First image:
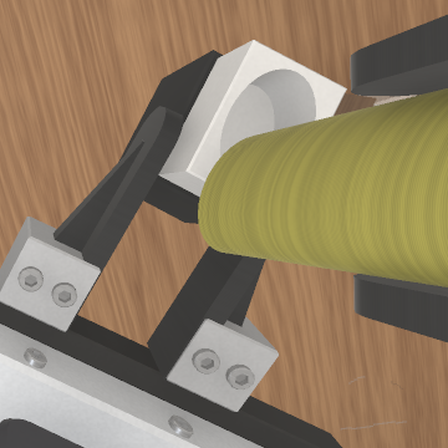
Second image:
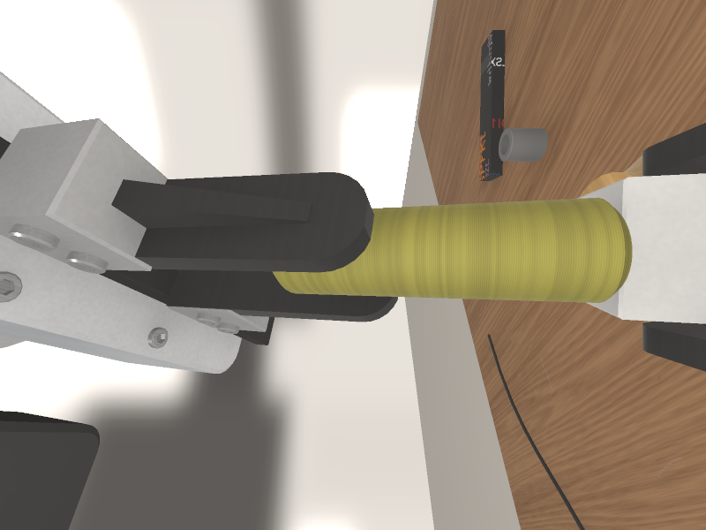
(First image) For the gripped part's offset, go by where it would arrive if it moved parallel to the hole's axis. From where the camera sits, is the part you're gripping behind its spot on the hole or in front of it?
In front

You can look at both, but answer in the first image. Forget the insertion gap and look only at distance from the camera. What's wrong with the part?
Too close to the camera.

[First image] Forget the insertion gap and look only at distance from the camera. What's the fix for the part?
Move it away from the camera.

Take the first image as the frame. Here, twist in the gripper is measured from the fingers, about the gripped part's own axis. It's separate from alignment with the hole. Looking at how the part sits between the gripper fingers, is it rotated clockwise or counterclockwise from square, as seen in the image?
Clockwise

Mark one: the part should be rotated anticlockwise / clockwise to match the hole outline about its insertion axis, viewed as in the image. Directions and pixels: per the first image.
anticlockwise

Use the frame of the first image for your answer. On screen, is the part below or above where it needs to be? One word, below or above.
below
